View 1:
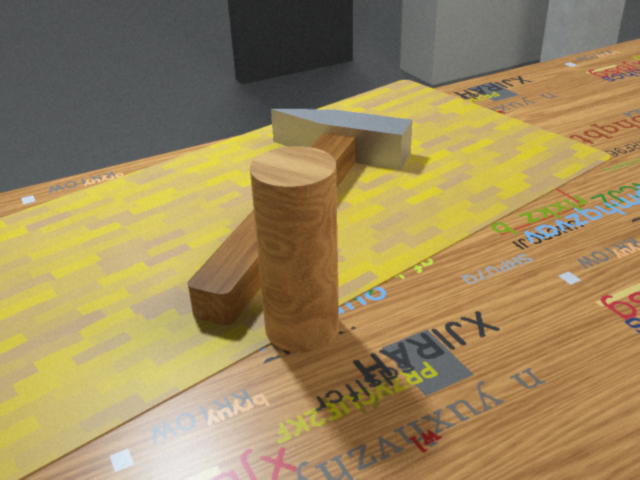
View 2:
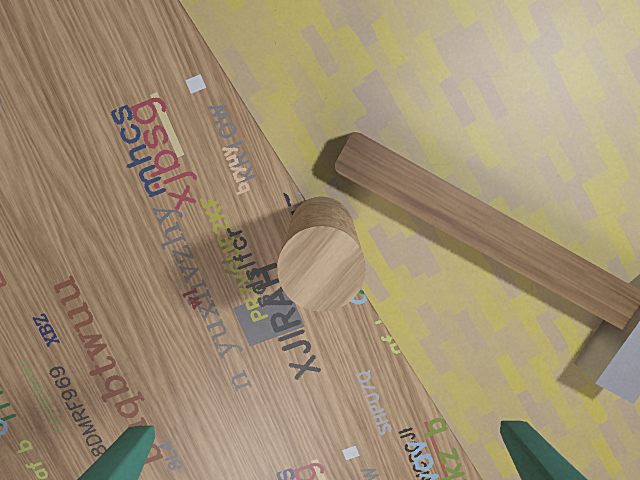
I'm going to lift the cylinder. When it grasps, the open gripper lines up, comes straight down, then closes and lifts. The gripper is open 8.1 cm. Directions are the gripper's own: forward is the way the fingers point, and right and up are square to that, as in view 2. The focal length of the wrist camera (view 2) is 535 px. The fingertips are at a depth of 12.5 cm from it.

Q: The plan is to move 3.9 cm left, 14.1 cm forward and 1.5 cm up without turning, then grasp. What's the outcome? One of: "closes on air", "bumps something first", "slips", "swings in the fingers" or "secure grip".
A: bumps something first

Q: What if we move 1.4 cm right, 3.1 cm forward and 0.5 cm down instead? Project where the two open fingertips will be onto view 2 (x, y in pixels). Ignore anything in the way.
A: (237, 387) and (513, 383)

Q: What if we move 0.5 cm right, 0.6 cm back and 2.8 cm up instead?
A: (160, 327) and (541, 321)

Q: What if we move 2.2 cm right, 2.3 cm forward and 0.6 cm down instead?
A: (260, 403) and (552, 399)
